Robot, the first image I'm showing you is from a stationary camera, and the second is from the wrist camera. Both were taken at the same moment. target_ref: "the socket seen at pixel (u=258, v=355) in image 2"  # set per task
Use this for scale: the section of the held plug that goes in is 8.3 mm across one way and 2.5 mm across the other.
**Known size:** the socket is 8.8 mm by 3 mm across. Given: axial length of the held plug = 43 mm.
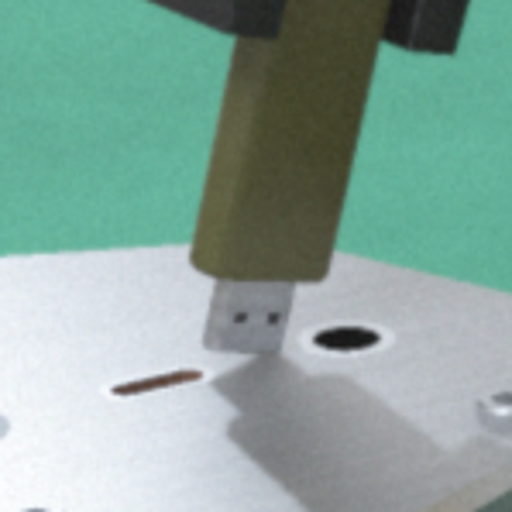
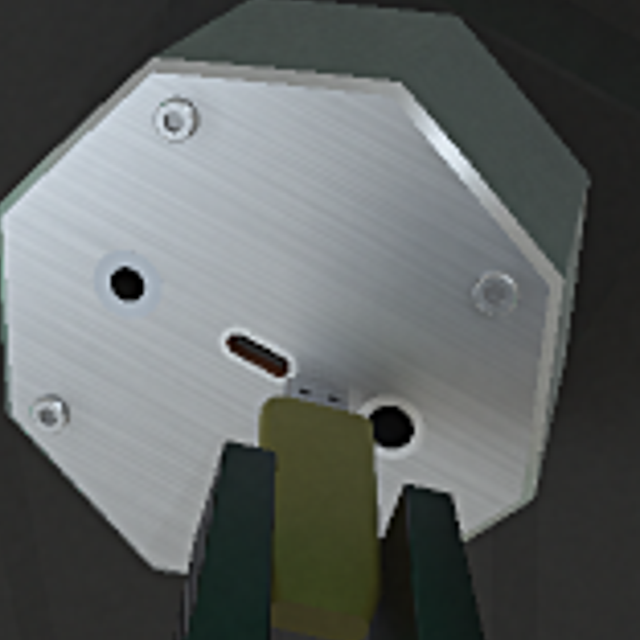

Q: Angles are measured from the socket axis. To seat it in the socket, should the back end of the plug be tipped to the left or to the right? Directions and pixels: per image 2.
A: left
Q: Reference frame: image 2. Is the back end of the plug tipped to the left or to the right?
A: right
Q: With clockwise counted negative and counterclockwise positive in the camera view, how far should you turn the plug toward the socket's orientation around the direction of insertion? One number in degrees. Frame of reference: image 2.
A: -8°
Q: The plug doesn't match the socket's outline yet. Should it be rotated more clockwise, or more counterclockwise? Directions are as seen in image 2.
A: It should be rotated more clockwise.
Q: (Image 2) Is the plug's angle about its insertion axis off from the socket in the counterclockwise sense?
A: Yes.
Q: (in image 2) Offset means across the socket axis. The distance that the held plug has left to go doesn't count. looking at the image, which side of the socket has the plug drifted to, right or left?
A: right
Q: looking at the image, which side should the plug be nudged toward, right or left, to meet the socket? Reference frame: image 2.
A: left
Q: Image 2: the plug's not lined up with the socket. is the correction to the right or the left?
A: to the left
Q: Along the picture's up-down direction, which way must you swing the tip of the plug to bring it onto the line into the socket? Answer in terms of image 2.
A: Downward
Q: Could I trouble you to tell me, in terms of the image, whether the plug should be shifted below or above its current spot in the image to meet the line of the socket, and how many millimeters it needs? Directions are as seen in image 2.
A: Above, 3.3 mm
